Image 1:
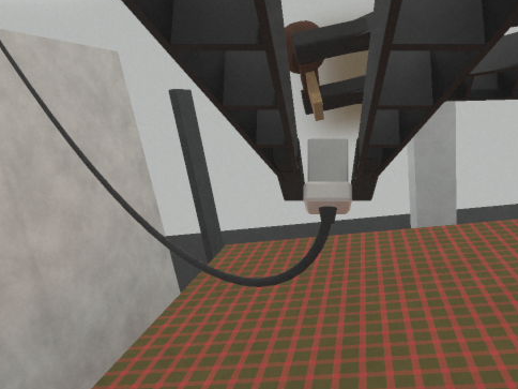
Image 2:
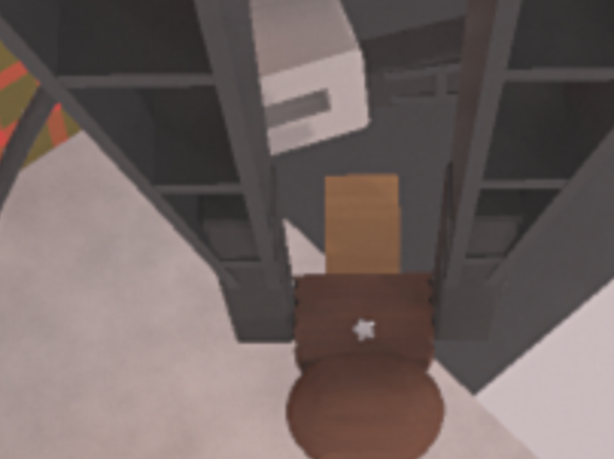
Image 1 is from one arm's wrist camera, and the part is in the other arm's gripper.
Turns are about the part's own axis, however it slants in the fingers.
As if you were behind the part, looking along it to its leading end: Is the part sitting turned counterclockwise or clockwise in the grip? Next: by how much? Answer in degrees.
0.0°
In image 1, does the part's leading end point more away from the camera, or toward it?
Toward
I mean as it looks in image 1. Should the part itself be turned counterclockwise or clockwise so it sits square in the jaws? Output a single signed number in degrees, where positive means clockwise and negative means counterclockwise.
0.0
